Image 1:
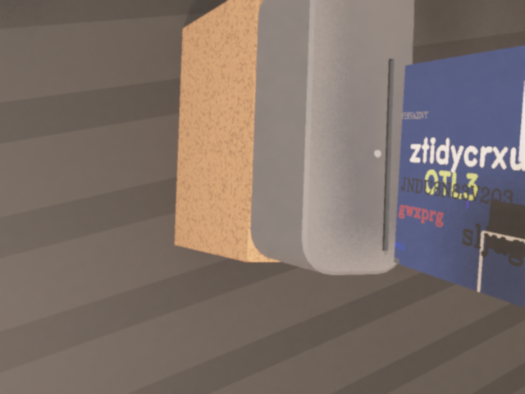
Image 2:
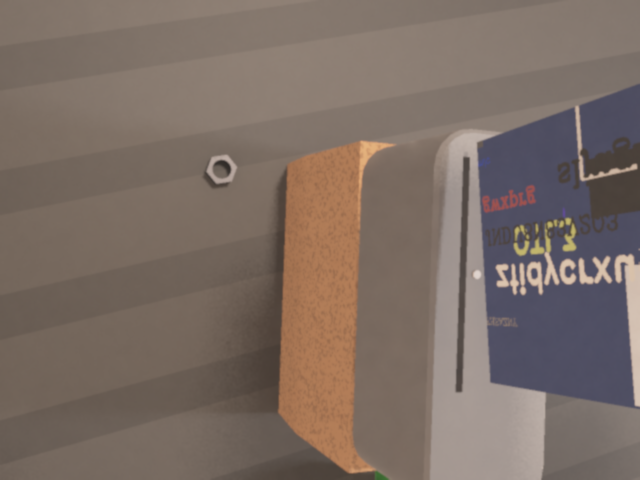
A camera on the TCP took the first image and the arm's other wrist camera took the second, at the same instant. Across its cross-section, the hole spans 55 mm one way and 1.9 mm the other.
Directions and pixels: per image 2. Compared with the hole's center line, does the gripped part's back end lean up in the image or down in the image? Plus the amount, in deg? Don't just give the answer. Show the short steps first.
Tip at (484, 260)
30 mm back along its center line: (581, 251)
If it were straight, that would be at (582, 267)
The difference has a component of 15.0 px up in the image
At about 5.4 px/mm, that's 15.0 / 5.4 = 2.8 mm
Its back end leans asin(2.8 / 30) = 5° that way, so its tip points down in the image
So: 5° up
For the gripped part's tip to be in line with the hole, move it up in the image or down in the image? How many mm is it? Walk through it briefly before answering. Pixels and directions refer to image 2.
Tip at (484, 260), hole at (462, 274)
Gap along the axis ≈ 7.0 mm
Pushed straight in, it lands at (466, 259)
Its miss has a component of 14.9 px up in the image
Scale that way ≈ 4.28 px/mm
Offset = 14.9 / 4.28 = 3.5 mm
So: 3.5 mm down
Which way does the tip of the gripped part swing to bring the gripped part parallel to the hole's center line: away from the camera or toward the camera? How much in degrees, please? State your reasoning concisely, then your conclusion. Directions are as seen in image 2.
Tip at (484, 260)
30 mm back along its center line: (581, 251)
If it were straight, that would be at (582, 267)
The difference has a component of 2.2 px toward the camera
At about 4.2 px/mm, that's 2.2 / 4.2 = 0.5 mm
Its back end leans asin(0.5 / 30) = 1° that way, so its tip points away from the camera
So: 1° toward
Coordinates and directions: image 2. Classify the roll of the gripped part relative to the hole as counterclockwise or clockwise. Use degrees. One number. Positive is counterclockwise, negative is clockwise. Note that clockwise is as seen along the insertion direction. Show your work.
Across its tip, its midline runs from (478, 148) to (491, 376)
Matched to the hole, that would run from (481, 148) to (487, 376)
So it's rolled about 2° counterclockwise
So: 2
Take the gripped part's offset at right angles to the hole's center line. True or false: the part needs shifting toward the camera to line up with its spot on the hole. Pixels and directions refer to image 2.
True
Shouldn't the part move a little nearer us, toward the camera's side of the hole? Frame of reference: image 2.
Yes
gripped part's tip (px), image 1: (400, 165)
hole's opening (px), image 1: (388, 154)
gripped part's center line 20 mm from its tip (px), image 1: (451, 169)
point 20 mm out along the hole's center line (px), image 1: (434, 150)
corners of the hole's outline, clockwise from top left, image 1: (388, 59), (394, 60), (388, 249), (382, 249)
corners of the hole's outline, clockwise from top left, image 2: (463, 158), (470, 158), (462, 390), (455, 390)
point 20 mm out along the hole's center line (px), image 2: (518, 279)
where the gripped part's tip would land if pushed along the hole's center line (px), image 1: (385, 166)
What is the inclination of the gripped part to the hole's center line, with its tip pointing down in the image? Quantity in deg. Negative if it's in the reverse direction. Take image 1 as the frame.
-5
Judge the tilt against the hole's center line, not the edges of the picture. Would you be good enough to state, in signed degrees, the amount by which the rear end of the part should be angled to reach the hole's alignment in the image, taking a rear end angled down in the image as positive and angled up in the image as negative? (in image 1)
-5°
